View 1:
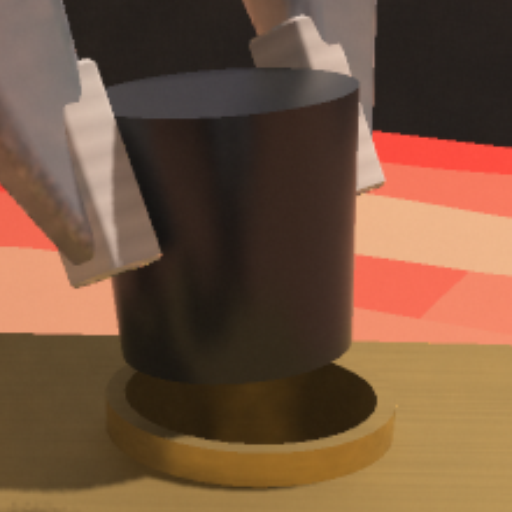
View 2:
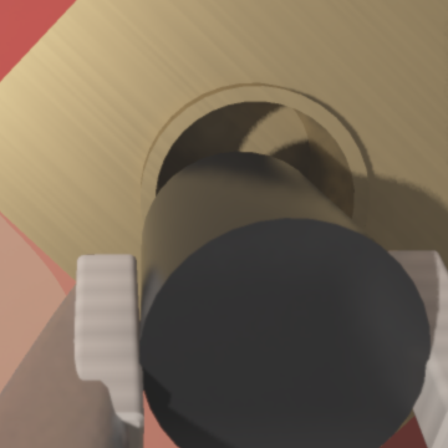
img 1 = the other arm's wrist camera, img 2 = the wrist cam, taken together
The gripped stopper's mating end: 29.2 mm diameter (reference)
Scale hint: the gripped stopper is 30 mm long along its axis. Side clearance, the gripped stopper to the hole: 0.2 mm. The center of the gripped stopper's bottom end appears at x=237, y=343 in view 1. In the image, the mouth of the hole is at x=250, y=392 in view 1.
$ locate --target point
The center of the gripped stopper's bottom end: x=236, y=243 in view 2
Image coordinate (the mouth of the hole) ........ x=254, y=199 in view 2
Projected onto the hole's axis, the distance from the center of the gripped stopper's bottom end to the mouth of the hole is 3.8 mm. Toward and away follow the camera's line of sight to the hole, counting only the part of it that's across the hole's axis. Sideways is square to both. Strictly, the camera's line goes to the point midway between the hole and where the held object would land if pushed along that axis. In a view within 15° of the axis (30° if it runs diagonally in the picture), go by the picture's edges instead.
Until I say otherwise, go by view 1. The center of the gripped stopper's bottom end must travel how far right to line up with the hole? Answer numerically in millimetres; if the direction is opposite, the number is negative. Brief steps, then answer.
Leading end at x=237, y=343, hole at x=250, y=392
Gap along the axis ≈ 3.8 mm
Pushed straight in, it lands at x=235, y=373
Its miss has a component of 15.9 px left
Scale that way ≈ 8.38 px/mm
Offset = 15.9 / 8.38 = 1.9 mm
=> +1.9

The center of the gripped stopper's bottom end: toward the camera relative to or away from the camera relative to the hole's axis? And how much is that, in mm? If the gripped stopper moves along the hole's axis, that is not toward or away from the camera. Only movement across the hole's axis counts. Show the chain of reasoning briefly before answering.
View 1: leading end at x=237, y=343, hole at x=250, y=392
View 2: leading end at x=236, y=243, hole at x=254, y=199
Let g be the gap along the axis, d the offset away from view 1's camera, and s the offset to the right in view 1
s ≈ -1.9 mm
In view 1 it looks 5.8 mm out along the axis: 0.93 g + 0.38 d = 5.8
In view 2 it looks -5.3 mm across the axis (right is positive): -0.97 d - 0.24 s = -5.3
Solving: g = 3.8 mm, d = 5.9 mm
=> away, 5.9 mm

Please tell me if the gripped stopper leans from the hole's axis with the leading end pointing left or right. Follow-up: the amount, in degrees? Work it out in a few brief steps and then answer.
Leading end at x=237, y=343
20 mm back along its center line: x=226, y=177
If it were straight, that would be at x=243, y=178
The difference has a component of 17.3 px left
At about 8.76 px/mm, that's 17.3 / 8.76 = 2.0 mm
Its rear end leans asin(2.0 / 20) = 6° that way, so its leading end points right
=> right, 6°

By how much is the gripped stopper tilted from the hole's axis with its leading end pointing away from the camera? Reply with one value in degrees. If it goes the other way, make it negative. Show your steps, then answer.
If it were straight, the gripped stopper would be seen about 70° from end-on
It's seen about 71° from end-on
Its rear end leans 71 - 70 = 1° away from the camera, so its leading end points toward the camera
=> -1
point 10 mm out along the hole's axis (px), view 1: x=254, y=311
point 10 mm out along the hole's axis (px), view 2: x=265, y=218
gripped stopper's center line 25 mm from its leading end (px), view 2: x=275, y=333
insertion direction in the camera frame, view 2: [0.03, -0.11, 0.99]
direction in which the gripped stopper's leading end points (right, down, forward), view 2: [-0.02, -0.20, 0.98]
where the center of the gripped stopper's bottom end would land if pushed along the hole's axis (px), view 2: x=233, y=234

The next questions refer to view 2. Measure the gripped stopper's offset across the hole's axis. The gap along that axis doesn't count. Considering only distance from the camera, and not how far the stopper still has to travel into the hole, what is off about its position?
It is too far from the camera

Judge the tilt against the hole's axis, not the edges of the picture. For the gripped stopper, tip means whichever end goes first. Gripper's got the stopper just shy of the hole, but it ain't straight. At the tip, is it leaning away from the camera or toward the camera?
Toward

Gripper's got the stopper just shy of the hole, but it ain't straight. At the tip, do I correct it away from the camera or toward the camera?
Away
